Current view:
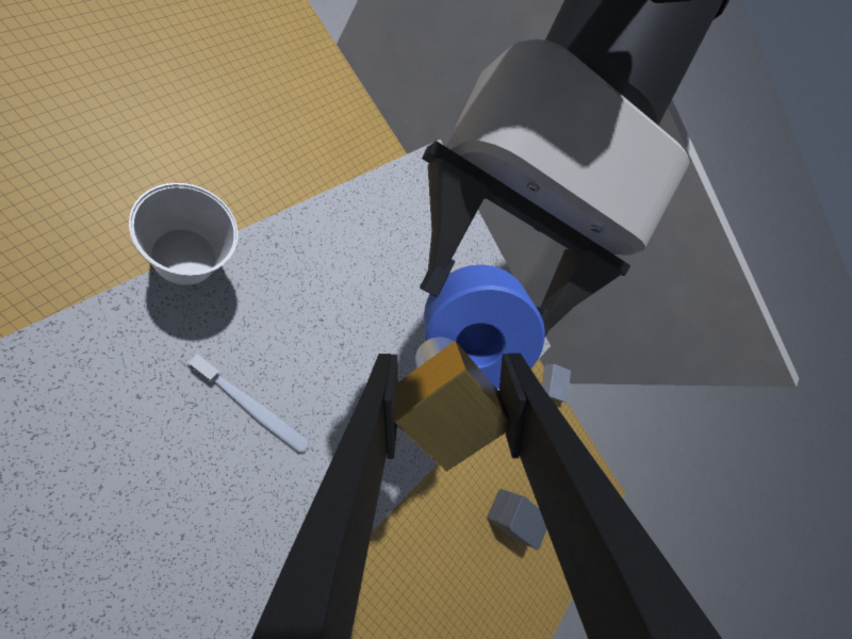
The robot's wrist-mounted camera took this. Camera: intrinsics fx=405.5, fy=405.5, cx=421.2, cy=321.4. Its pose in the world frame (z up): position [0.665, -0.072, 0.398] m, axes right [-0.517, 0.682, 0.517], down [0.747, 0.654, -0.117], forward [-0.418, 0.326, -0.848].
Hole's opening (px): [479, 346]
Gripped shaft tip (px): [438, 357]
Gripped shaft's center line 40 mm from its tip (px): [454, 418]
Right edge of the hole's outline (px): [503, 341]
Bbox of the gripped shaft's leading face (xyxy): [415, 337, 460, 377]
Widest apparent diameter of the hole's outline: 49 px
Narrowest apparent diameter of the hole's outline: 41 px
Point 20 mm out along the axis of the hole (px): [486, 372]
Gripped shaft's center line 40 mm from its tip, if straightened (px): [443, 421]
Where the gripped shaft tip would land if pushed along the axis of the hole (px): [437, 352]

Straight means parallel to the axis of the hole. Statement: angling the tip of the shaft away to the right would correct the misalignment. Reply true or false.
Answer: true

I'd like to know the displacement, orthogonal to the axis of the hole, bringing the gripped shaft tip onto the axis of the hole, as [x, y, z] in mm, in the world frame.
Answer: [-10.7, 9.5, 10.5]

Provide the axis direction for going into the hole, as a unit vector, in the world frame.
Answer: [-0.70, 0.00, -0.71]

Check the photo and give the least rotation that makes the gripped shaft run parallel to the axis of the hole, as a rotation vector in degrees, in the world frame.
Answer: [1, 5, -1]
